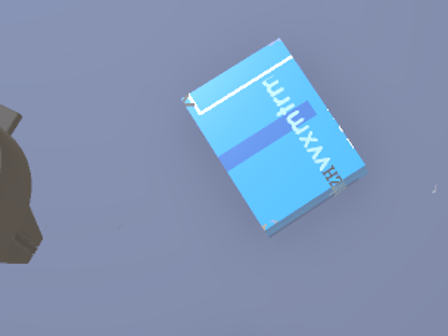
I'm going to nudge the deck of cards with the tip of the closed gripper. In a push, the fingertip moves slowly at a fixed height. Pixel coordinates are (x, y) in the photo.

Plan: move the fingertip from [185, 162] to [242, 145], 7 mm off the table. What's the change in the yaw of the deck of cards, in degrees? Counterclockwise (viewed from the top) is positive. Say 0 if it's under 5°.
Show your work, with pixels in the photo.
In the photo, it goes mostly right.
The center of mass is at [274, 136].
The push's line passes through the center of mass.
Pushing right, through the center of mass, slides it with almost no turn.
Answer: 0
